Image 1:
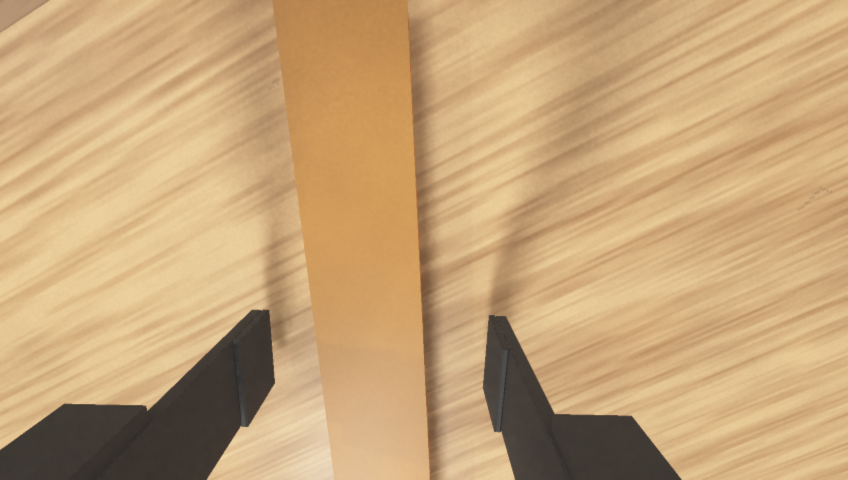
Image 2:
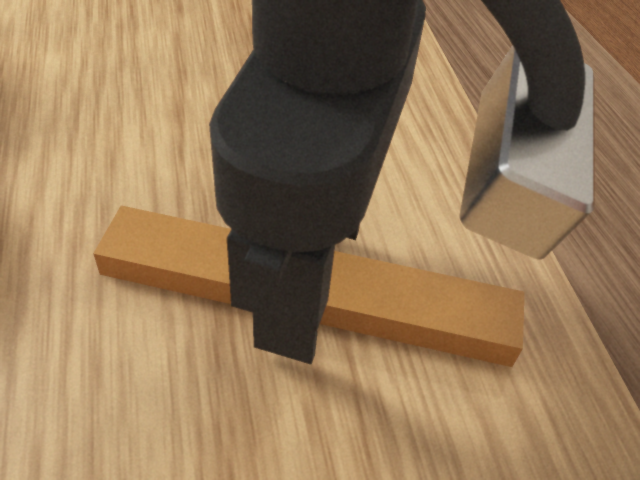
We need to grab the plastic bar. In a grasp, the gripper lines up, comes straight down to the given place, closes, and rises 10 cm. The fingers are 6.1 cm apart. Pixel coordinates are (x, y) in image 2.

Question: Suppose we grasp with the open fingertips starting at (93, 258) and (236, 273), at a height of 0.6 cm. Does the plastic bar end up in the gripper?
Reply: No
